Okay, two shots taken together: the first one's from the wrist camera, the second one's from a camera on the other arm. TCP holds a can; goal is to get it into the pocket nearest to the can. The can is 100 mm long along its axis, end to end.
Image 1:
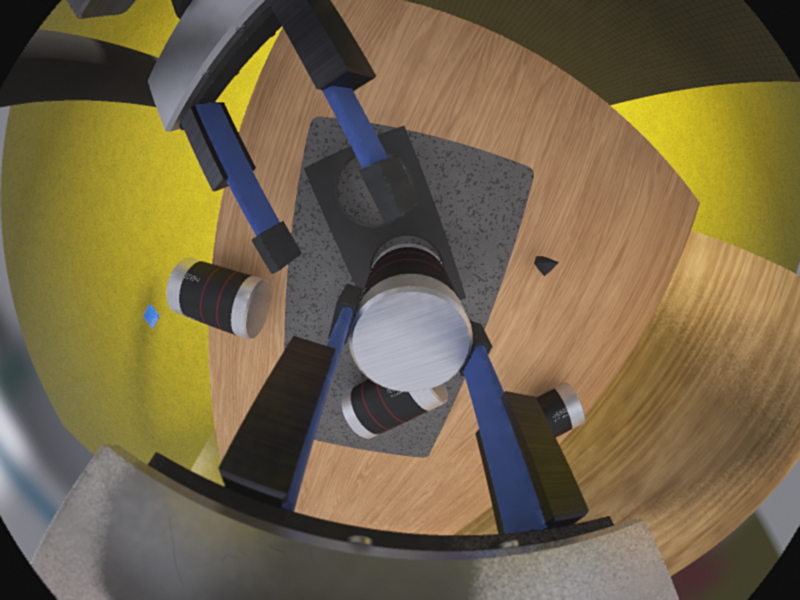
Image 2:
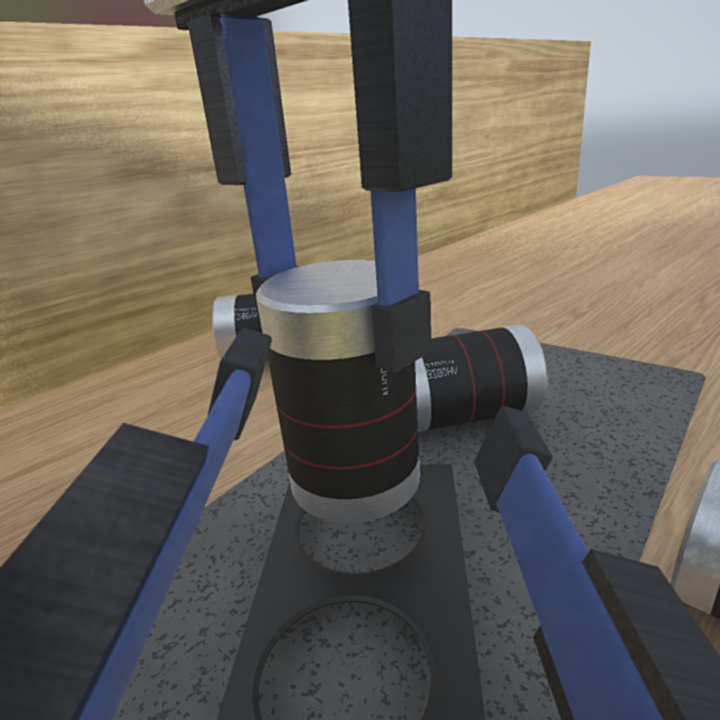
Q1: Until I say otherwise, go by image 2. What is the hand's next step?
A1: It's lined up and straight, so slide it straight in.
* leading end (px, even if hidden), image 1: (407, 280)
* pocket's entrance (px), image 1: (407, 270)
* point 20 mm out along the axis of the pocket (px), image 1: (407, 278)
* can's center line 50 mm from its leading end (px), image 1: (409, 305)
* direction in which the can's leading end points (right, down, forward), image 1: [0.00, -0.39, 0.92]
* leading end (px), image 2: (355, 480)
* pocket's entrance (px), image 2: (360, 520)
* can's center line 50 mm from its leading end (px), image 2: (345, 389)
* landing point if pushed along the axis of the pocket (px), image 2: (360, 520)
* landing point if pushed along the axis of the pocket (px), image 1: (407, 271)
